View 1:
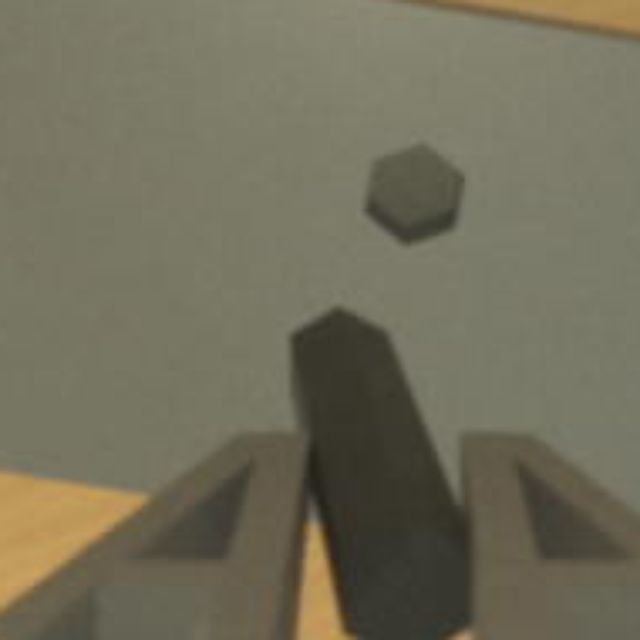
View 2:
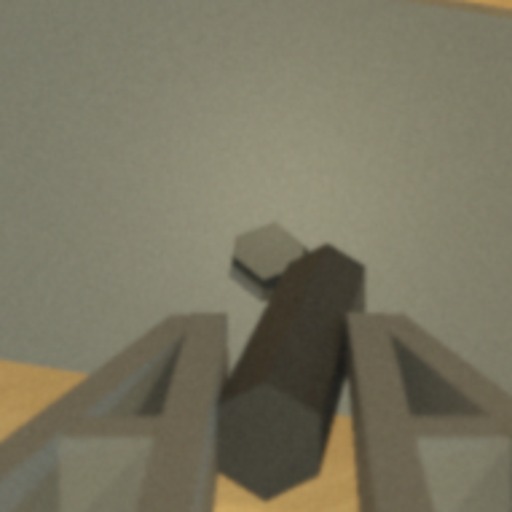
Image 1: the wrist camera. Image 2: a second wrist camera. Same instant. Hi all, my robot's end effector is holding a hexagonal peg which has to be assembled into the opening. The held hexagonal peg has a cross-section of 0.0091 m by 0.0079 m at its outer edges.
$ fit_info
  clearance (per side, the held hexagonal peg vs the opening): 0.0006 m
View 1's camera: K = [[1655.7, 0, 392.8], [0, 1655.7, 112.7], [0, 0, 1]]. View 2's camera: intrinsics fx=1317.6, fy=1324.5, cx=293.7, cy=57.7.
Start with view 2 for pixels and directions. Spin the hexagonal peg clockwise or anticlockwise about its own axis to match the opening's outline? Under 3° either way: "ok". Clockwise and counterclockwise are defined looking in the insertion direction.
clockwise

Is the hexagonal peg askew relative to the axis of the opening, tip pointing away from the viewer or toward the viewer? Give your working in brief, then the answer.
Tip at (326, 286)
30 mm back along its center line: (283, 397)
If it were straight, that would be at (336, 414)
The difference has a component of 15.1 px toward the viewer
At about 12.11 px/mm, that's 15.1 / 12.11 = 1.2 mm
Its tail end leans asin(1.2 / 30) = 2° that way, so its tip points away from the viewer
Answer: away

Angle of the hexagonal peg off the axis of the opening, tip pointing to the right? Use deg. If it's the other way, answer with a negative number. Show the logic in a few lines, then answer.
Tip at (326, 286)
30 mm back along its center line: (283, 397)
If it were straight, that would be at (336, 414)
The difference has a component of 52.8 px to the left
At about 12.76 px/mm, that's 52.8 / 12.76 = 4.1 mm
Its tail end leans asin(4.1 / 30) = 8° that way, so its tip points to the right
Answer: 8

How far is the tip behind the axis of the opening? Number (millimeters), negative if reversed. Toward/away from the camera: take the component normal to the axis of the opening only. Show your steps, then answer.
View 2: tip at (326, 286), opening at (268, 262)
View 1: tip at (338, 359), opening at (414, 194)
Let g be the gap along the axis, d the offset away from view 2's camera, and s the offset to the right in view 2
s ≈ 6.5 mm
In view 2 it looks 2.0 mm out along the axis: 0.31 g + 0.95 d - 0.06 s = 2.0
In view 1 it looks 12.8 mm out along the axis: 0.21 g - 0.98 d - 0.06 s = 12.8
Solving: g = 29.6 mm, d = -7.1 mm
Answer: -7.1
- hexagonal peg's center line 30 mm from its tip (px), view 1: (389, 526)
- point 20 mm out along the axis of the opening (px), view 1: (417, 244)
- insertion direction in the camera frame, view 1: [0.00, -0.16, 0.99]
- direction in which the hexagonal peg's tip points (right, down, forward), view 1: [-0.14, -0.20, 0.97]
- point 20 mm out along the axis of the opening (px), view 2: (265, 320)
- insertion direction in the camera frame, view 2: [0.00, -0.16, 0.99]
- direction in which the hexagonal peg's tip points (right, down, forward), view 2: [0.14, -0.12, 0.98]
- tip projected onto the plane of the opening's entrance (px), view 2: (320, 206)
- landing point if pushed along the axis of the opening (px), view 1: (348, 266)
